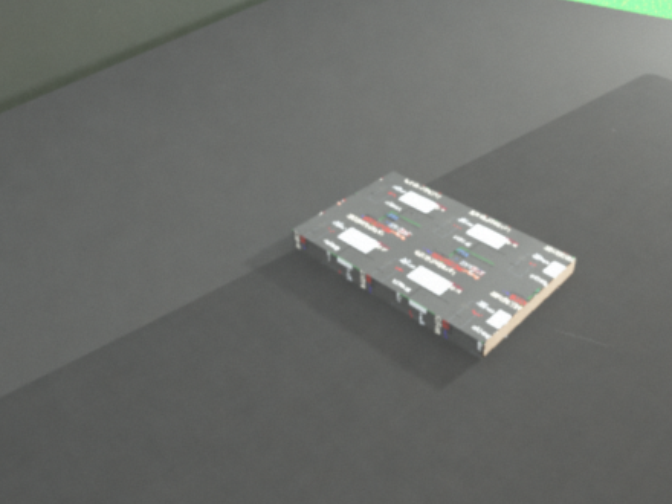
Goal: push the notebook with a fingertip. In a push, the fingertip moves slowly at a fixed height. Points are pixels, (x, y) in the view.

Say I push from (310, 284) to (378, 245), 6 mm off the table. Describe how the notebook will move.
It slides, and turns clockwise by about 20° (seen from above).
